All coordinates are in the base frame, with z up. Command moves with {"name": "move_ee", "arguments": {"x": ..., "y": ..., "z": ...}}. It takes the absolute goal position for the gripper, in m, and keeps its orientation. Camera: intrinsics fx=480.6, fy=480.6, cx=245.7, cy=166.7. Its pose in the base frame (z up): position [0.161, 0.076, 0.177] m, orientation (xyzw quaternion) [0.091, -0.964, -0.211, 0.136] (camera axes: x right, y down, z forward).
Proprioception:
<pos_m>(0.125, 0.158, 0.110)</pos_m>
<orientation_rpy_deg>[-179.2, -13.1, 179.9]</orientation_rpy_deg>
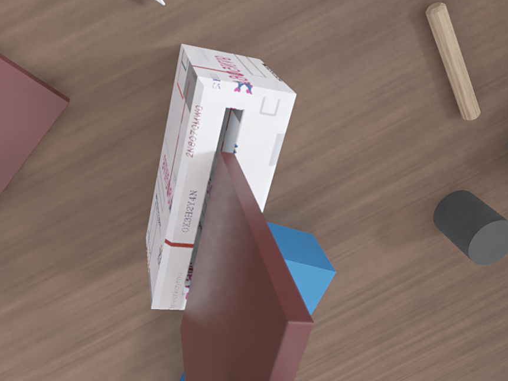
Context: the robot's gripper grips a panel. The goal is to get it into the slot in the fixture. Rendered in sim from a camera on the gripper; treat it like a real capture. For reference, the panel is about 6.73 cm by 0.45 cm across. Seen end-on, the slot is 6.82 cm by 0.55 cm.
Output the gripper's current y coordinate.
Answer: 0.158 m

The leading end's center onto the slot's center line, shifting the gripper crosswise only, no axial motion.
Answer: {"name": "move_ee", "arguments": {"x": 0.125, "y": 0.145, "z": 0.110}}

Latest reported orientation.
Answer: [-179.2, -13.1, 179.9]
